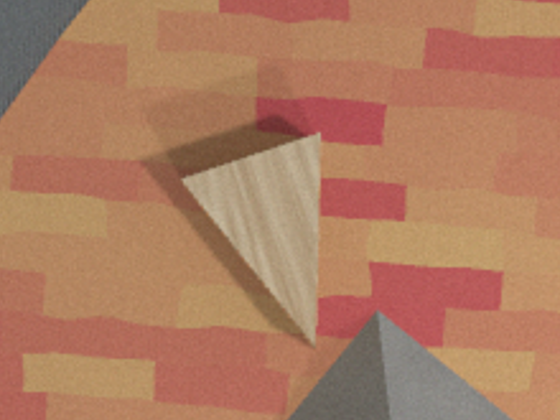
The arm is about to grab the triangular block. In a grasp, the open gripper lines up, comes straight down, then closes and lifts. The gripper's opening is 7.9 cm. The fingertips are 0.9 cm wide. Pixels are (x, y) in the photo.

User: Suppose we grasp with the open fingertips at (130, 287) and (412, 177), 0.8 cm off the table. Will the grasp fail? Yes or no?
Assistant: No
